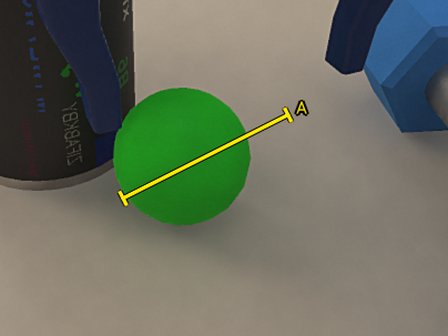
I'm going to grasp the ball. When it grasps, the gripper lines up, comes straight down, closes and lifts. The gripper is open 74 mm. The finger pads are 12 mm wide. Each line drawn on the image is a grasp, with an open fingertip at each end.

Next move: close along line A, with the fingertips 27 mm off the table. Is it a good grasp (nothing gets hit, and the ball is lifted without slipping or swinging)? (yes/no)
yes
